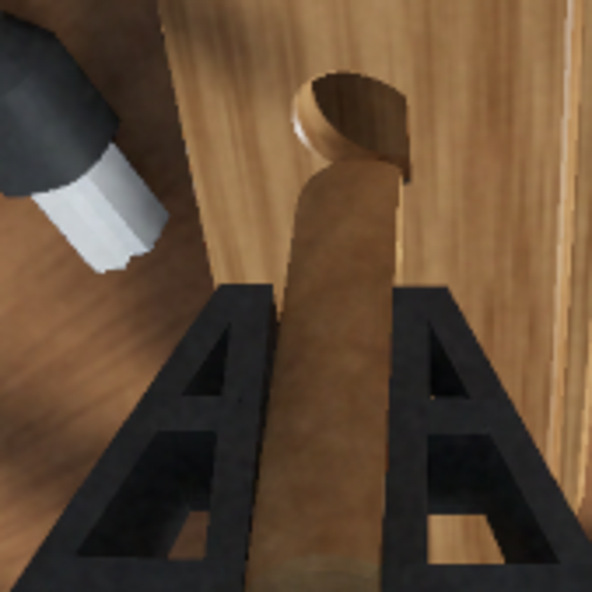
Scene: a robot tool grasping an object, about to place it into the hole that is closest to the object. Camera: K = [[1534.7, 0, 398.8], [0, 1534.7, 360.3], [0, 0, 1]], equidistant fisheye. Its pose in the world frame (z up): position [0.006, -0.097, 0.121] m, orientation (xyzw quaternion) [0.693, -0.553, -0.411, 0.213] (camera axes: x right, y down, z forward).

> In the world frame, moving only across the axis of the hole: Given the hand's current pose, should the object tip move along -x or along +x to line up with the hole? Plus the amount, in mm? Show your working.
Move right ≈ -3.5 mm, along [-0.29, -0.96, 0.00]
Move farther from the camera ≈ 1.3 mm, along [-0.96, 0.29, 0.00]
x: -3.5 × -0.29 + 1.3 × -0.96 = -0.2 mm
Final answer: 0.2 mm -x
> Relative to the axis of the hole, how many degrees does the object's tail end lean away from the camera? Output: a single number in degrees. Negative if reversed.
-17
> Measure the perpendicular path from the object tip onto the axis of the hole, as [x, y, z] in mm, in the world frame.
[-0.2, 3.7, 0.0]
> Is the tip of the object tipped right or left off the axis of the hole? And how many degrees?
13° left
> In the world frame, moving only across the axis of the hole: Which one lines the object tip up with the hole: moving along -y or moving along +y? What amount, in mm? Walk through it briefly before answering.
Move right ≈ -3.5 mm, along [-0.29, -0.96, 0.00]
Move farther from the camera ≈ 1.3 mm, along [-0.96, 0.29, 0.00]
y: -3.5 × -0.96 + 1.3 × 0.29 = 3.7 mm
Final answer: 3.7 mm +y
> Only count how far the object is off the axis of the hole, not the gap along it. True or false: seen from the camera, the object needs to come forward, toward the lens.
False
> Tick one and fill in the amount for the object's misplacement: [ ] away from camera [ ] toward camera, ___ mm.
Toward camera, 1.3 mm
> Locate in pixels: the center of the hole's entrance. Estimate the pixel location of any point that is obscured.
(362, 131)
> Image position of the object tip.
(363, 209)
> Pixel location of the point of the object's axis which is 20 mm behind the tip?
(351, 352)
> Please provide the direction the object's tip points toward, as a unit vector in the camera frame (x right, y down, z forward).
[0.03, -0.66, 0.75]
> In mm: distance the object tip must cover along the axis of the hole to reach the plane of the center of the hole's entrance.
9.8 mm
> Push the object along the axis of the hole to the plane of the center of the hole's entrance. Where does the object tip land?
(398, 139)
